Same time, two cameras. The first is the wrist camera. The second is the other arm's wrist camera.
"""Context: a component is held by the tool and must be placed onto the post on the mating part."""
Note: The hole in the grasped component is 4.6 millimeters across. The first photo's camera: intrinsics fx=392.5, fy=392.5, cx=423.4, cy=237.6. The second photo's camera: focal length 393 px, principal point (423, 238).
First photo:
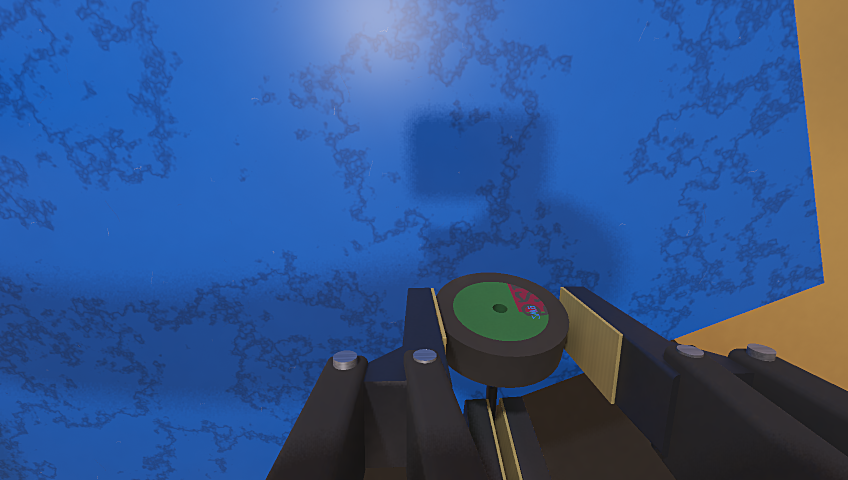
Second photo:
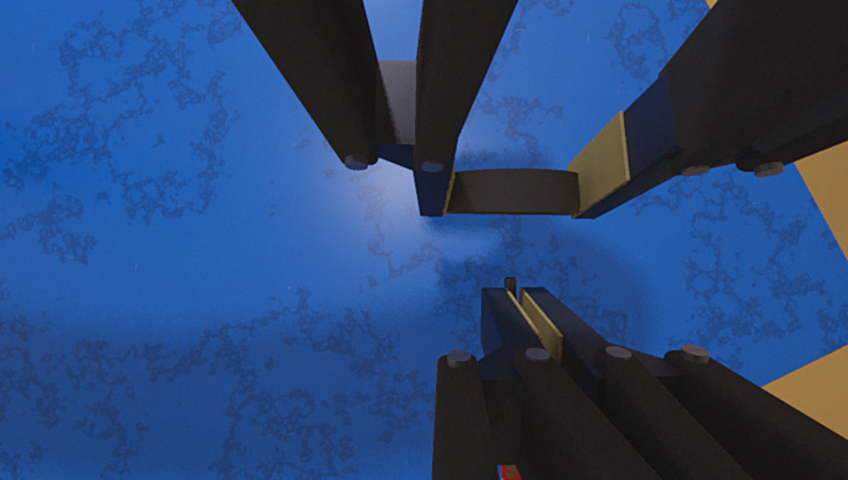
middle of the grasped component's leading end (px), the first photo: (495, 339)
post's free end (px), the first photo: (492, 383)
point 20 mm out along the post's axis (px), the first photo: (495, 335)
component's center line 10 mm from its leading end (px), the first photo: (499, 314)
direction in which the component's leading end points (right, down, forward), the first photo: [-0.03, 0.88, 0.47]
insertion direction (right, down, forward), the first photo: [0.01, 0.93, 0.37]
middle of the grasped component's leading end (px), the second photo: (508, 214)
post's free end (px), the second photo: (510, 277)
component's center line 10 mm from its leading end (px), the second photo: (509, 183)
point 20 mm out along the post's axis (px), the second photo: (508, 215)
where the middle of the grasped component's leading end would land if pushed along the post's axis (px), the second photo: (510, 277)
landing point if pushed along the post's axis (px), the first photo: (492, 388)
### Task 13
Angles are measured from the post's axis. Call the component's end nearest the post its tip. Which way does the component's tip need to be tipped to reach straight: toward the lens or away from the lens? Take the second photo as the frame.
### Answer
Toward the lens, by 6°.
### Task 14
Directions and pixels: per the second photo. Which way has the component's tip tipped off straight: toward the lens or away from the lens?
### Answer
Away from the lens, by 6°.
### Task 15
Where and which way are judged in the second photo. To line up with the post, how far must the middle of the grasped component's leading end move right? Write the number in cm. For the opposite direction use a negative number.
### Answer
0.00
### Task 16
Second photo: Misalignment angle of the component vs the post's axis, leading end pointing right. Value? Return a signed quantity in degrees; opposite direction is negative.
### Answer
-3
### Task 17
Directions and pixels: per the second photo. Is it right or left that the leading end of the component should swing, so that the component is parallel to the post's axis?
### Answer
right
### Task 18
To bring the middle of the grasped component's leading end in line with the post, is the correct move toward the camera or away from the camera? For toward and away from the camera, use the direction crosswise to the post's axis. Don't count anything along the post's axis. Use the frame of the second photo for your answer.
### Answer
away
